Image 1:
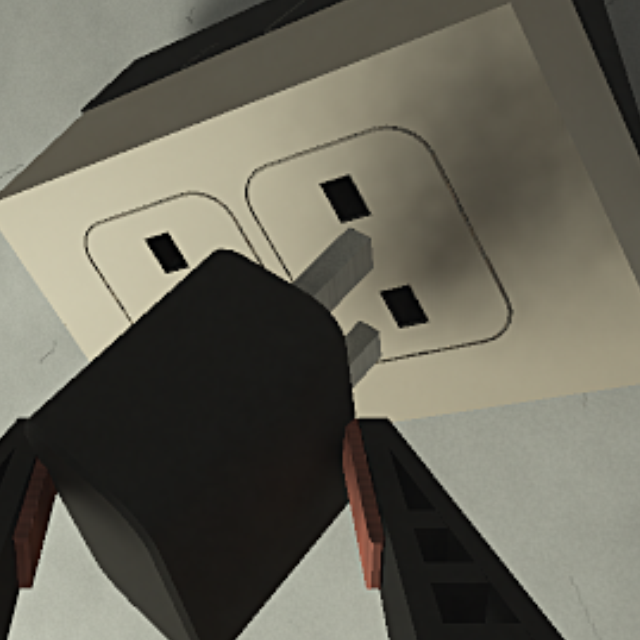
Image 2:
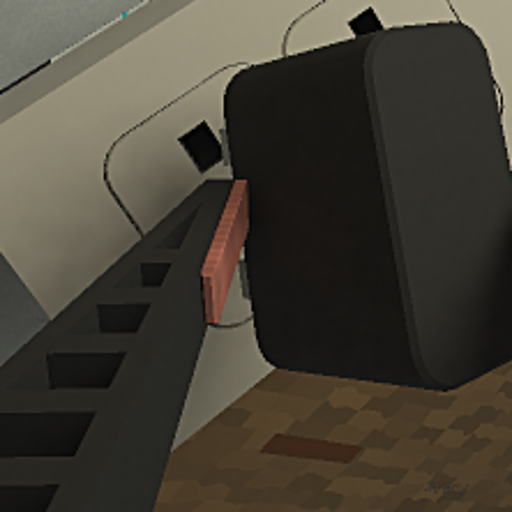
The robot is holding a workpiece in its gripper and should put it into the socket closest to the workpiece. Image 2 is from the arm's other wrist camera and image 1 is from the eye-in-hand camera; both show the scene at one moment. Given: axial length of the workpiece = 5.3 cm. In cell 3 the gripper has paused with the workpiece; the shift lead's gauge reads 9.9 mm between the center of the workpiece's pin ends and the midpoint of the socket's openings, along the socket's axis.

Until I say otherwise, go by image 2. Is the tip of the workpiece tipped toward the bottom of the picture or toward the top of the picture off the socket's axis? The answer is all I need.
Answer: down
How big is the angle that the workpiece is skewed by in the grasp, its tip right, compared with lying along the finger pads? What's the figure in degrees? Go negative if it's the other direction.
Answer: -43
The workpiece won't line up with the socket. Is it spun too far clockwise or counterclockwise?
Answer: It's spun 29° too far clockwise.
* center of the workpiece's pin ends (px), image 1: (368, 293)
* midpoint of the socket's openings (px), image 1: (375, 254)
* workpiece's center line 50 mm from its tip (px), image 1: (134, 539)
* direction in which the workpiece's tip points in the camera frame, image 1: [0.68, -0.56, 0.47]
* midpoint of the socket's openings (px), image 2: (235, 195)
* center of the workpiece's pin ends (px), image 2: (239, 210)
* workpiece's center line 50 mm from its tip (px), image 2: (442, 193)
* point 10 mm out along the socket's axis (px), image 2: (245, 211)
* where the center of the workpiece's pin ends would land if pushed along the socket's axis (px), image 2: (229, 194)
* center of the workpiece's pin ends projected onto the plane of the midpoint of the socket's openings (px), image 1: (381, 256)
